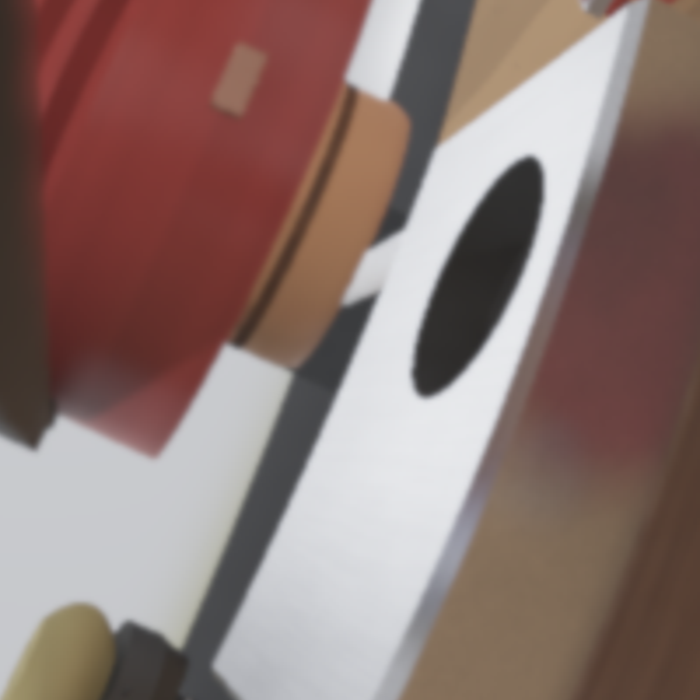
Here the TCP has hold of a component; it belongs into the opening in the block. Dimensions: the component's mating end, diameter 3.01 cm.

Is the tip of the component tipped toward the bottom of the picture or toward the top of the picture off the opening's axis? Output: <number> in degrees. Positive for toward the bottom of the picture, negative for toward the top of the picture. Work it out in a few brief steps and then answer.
Tip at (349, 241)
30 mm back along its center line: (91, 124)
If it were straight, that would be at (91, 119)
The difference has a component of 5.2 px toward the bottom of the picture
At about 9.52 px/mm, that's 5.2 / 9.52 = 0.5 mm
Its rear end leans asin(0.5 / 30) = 1° that way, so its tip points toward the top of the picture
Answer: -1
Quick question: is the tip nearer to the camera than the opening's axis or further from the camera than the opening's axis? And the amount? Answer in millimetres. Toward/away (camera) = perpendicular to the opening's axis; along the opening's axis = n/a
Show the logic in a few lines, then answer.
Tip at (349, 241), opening at (475, 276)
Gap along the axis ≈ 19.1 mm
Pushed straight in, it lands at (503, 314)
Its miss has a component of 41.2 px nearer to the camera
Scale that way ≈ 2.73 px/mm
Offset = 41.2 / 2.73 = 15.1 mm
Answer: nearer, 15.1 mm
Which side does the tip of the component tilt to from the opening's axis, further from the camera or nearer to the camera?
nearer
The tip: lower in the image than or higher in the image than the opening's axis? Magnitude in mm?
lower, 2.6 mm
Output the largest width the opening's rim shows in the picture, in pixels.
270 px
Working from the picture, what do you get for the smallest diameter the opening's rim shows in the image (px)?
80 px
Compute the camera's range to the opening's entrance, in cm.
13.9 cm
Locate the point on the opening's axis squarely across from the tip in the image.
(337, 209)
